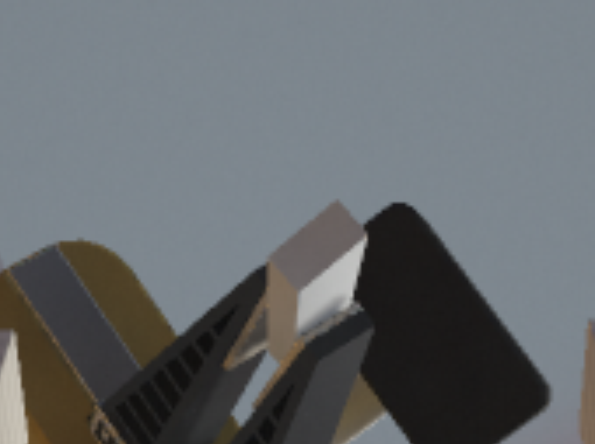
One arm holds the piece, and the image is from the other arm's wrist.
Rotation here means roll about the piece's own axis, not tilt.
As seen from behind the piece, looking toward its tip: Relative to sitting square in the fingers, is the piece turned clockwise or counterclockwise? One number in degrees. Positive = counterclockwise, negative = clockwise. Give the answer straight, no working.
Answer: -6
